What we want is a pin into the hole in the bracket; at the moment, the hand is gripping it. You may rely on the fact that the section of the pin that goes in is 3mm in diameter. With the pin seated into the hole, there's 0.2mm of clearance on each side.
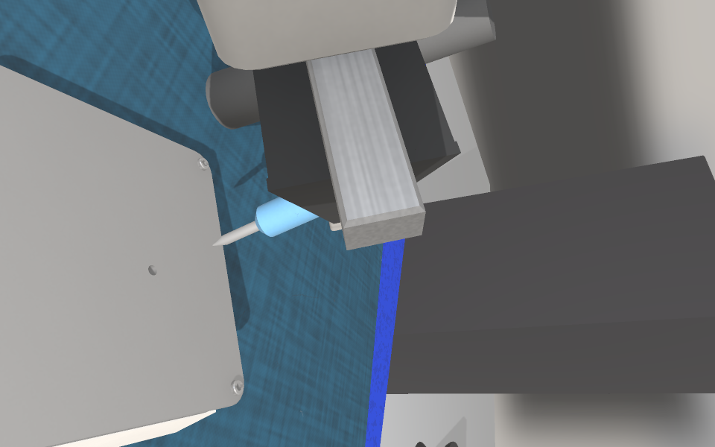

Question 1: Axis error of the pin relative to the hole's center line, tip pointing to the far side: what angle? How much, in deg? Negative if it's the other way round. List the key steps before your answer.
If it were straight, the pin would be seen about 53° from end-on
It's seen about 56° from end-on
Its rear end leans 56 - 53 = 3° to the far side, so its tip points to the near side
Answer: -3
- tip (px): [213, 245]
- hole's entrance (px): [152, 270]
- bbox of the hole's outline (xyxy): [148, 265, 156, 275]
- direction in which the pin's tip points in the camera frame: [-0.88, 0.37, 0.31]
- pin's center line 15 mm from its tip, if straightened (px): [253, 228]
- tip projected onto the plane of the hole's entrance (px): [152, 270]
